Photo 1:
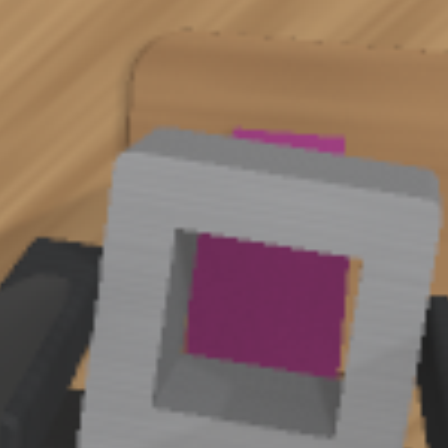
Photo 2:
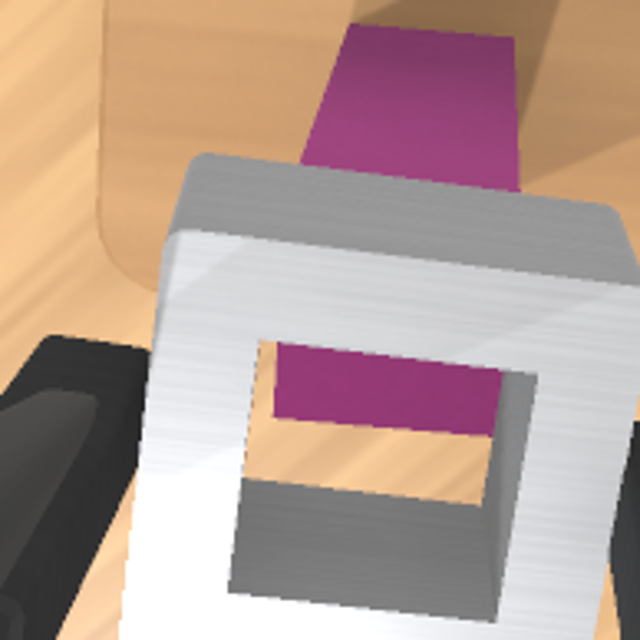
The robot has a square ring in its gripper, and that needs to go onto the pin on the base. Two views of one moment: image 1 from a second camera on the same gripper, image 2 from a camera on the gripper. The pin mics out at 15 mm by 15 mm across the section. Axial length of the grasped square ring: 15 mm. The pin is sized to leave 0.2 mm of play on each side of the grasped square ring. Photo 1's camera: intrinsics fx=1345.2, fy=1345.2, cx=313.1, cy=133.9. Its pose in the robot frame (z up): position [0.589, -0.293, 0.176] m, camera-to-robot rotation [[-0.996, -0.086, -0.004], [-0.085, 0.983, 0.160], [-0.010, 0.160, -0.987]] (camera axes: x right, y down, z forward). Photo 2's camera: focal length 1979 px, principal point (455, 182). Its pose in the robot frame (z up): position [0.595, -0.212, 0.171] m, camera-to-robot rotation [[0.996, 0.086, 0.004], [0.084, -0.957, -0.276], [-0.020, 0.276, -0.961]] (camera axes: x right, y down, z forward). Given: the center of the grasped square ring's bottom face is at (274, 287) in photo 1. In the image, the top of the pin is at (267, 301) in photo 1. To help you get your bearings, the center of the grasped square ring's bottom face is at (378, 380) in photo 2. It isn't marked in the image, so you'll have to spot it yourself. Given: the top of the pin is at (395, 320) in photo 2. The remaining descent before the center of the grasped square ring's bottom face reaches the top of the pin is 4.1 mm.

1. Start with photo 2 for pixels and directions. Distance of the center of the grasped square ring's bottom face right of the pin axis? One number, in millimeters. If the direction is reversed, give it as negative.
-0.5
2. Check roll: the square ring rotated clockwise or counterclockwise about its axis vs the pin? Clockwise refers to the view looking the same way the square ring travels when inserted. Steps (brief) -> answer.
Across its leading end, its midline runs from (165, 354) to (588, 405)
Matched to the pin, that would run from (164, 367) to (590, 393)
So it's rolled about 4° clockwise
So: Clockwise
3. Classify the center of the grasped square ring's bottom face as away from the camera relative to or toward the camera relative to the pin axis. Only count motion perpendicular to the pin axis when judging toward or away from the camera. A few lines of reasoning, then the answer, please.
Photo 2: leading end at (378, 380), pin at (395, 320)
Photo 1: leading end at (274, 287), pin at (267, 301)
Let g be the gap along the axis, d the offset away from photo 2's camera, and s the offset to the right in photo 2
s ≈ -0.5 mm
In photo 2 it looks 3.9 mm out along the axis: 0.34 g + 0.94 d = 3.9
In photo 1 it looks -1.4 mm out along the axis: 0.28 g - 0.96 d = -1.4
Solving: g = 4.1 mm, d = 2.7 mm
So: Away
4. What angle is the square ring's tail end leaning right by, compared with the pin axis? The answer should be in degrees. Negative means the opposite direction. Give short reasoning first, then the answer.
Leading end at (378, 380)
10 mm back along its center line: (379, 447)
If it were straight, that would be at (369, 444)
The difference has a component of 11.2 px right
At about 17.24 px/mm, that's 11.2 / 17.24 = 0.6 mm
Its tail end leans asin(0.6 / 10) = 3° that way, so its leading end points left
So: 3
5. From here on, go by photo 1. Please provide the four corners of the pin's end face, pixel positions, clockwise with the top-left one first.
(195, 219), (351, 232), (338, 382), (184, 369)
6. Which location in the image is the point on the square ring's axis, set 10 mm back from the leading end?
(262, 317)
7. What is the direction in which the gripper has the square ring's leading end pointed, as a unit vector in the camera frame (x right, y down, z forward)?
[0.07, -0.14, 0.99]
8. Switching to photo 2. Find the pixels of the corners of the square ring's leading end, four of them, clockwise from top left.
(189, 148), (624, 205), (554, 594), (143, 548)
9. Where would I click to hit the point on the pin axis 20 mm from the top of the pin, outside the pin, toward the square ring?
(377, 446)
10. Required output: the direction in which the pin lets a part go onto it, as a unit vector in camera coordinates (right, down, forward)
[0.02, -0.28, 0.96]
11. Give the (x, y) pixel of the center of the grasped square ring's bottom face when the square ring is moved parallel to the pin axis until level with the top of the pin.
(382, 357)
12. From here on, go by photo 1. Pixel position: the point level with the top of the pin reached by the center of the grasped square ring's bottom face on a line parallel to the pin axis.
(275, 276)
